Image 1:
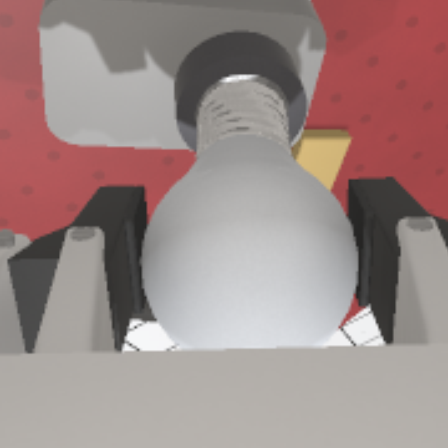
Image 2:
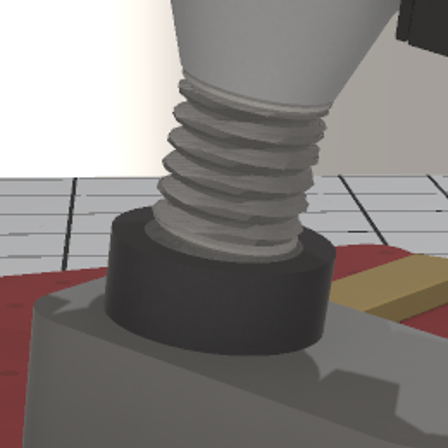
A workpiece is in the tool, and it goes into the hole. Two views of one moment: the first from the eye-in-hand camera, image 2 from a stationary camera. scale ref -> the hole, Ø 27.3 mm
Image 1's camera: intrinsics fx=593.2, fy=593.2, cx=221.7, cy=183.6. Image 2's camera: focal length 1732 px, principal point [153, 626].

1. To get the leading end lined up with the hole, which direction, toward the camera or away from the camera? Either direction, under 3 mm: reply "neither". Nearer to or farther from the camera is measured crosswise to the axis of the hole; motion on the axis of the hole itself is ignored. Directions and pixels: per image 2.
neither
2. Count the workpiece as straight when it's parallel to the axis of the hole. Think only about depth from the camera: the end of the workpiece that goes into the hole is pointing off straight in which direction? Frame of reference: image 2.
Away from the camera
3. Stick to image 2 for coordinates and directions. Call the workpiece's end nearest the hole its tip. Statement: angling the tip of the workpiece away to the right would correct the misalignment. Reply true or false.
true
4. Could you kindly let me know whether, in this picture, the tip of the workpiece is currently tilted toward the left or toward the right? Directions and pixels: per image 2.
The tip is tilted toward the left.
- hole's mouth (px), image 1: [242, 114]
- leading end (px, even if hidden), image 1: [241, 115]
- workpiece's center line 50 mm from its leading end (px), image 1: [248, 243]
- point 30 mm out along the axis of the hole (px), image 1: [256, 182]
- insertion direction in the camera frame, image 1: [-0.10, -0.67, 0.74]
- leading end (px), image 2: [224, 231]
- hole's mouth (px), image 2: [224, 237]
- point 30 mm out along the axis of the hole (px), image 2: [247, 56]
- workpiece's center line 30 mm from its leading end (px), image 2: [264, 53]
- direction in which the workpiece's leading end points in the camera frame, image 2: [-0.19, 0.84, 0.52]
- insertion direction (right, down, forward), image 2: [-0.11, 0.87, 0.48]
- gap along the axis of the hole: 1.3 mm
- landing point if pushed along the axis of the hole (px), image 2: [223, 238]
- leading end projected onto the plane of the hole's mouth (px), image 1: [241, 113]
